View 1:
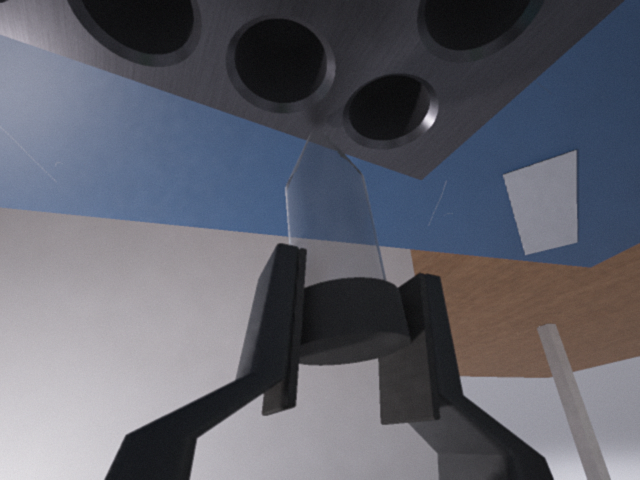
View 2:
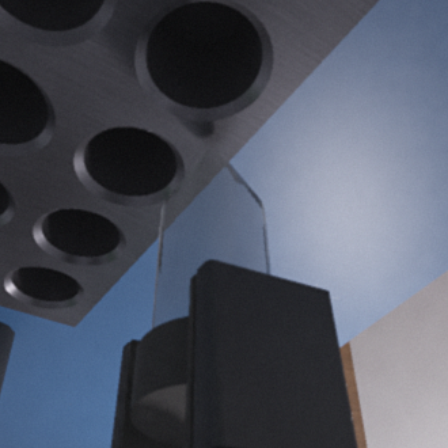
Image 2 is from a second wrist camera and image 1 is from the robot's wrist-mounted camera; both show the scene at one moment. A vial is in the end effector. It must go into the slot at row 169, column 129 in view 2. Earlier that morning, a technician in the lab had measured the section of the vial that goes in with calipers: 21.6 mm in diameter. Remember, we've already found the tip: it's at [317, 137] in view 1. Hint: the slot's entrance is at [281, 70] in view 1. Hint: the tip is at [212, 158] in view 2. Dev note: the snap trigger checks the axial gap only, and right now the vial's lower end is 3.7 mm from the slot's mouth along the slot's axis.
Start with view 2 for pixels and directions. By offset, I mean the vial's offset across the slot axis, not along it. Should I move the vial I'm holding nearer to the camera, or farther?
I should move it farther.
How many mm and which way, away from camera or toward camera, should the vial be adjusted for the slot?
9.1 mm away from the camera.
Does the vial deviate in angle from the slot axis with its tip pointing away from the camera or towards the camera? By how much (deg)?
away, 5°
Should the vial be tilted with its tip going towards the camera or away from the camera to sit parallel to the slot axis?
towards
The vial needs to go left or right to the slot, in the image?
Left
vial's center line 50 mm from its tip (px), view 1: [340, 294]
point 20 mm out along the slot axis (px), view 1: [278, 125]
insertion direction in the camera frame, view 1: [-0.03, -0.86, 0.50]
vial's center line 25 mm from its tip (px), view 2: [212, 238]
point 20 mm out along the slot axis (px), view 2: [121, 232]
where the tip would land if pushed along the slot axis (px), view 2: [212, 147]
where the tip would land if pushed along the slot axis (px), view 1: [317, 128]
